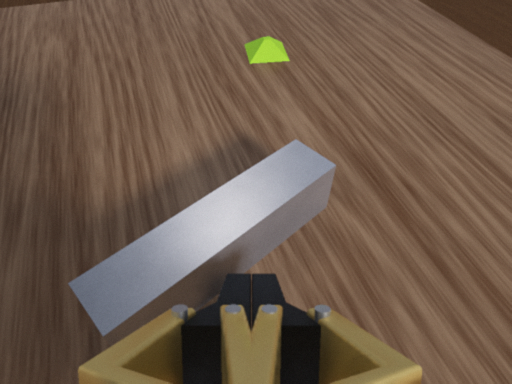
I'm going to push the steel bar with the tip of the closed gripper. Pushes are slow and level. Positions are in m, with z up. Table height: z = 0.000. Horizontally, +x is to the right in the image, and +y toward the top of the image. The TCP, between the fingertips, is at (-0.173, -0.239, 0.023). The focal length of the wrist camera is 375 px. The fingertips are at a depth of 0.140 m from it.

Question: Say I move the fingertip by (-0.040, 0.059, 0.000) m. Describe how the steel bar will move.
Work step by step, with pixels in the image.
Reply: The push goes from (251, 301) to (168, 185).
In the image, it goes mostly up.
The center of mass is at (222, 237). Projected to the push's height, it's at (221, 227).
The push's line passes left of the center of mass.
Pushing up, left of the center of mass, turns it clockwise.
Answer: It slides, and turns clockwise by about 50° (seen from above).
